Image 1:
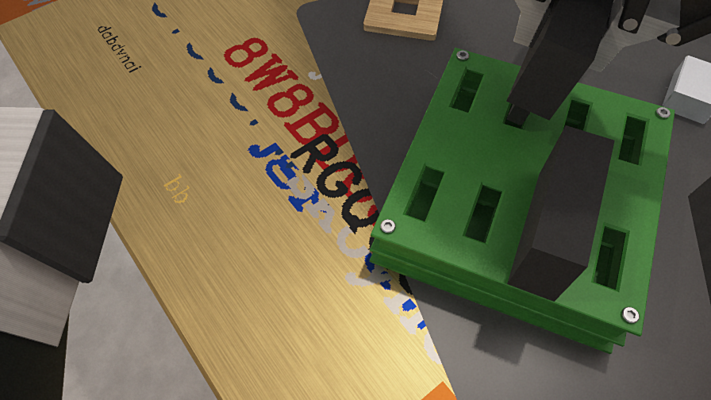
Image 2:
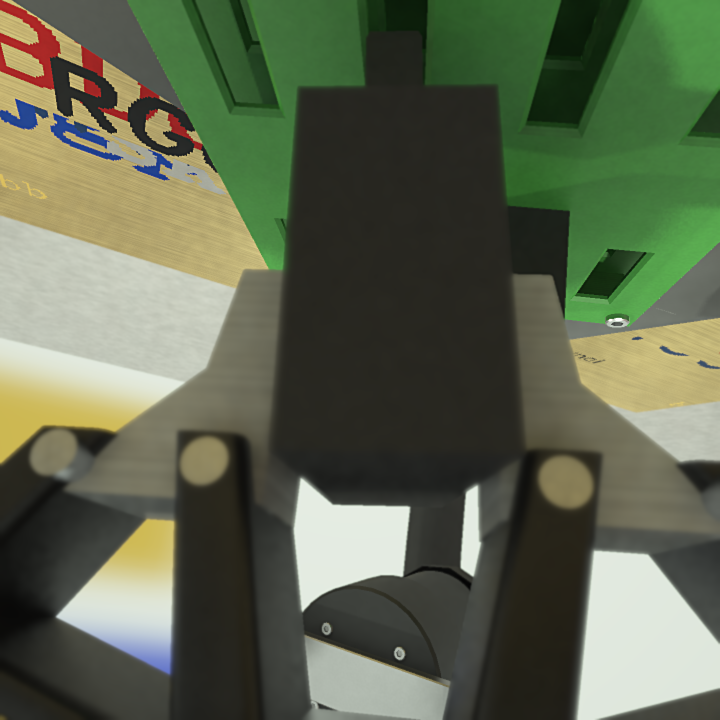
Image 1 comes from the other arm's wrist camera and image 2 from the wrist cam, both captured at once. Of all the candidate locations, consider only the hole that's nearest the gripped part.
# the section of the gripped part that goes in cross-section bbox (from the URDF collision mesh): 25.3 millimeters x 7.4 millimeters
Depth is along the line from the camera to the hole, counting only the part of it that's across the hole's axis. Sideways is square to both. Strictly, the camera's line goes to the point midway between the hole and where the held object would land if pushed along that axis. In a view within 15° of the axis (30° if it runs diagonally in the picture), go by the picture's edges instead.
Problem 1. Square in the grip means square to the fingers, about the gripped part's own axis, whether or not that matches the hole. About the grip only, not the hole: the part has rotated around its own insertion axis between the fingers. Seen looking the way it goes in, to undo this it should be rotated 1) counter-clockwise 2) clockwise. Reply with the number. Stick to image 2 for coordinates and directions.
1
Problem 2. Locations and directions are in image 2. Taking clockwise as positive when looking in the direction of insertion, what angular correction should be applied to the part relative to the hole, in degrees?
-3°
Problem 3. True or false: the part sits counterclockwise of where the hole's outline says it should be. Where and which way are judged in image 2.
False.
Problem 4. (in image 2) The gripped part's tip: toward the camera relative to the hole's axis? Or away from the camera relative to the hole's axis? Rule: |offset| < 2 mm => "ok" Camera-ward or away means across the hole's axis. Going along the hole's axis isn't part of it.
away
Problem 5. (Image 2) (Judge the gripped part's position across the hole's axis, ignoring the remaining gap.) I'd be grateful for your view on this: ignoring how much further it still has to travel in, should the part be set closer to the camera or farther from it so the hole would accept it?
closer
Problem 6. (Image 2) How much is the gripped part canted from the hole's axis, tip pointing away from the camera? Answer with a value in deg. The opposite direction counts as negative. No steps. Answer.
3
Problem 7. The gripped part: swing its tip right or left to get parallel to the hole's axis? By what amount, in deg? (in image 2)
right, 7°
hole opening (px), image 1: x=520, y=104
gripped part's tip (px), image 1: x=520, y=105
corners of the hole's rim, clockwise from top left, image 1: x=518, y=82, x=536, y=87, x=523, y=128, x=504, y=122
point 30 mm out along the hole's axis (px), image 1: x=539, y=57
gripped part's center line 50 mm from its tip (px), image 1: x=573, y=22
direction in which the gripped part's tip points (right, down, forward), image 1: [-0.12, 0.47, 0.87]
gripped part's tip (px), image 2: x=392, y=96
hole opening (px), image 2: x=396, y=58
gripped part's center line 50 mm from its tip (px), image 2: x=390, y=409
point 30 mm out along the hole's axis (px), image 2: x=366, y=231
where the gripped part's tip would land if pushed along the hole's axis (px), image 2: x=395, y=78
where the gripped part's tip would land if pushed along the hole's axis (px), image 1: x=518, y=110
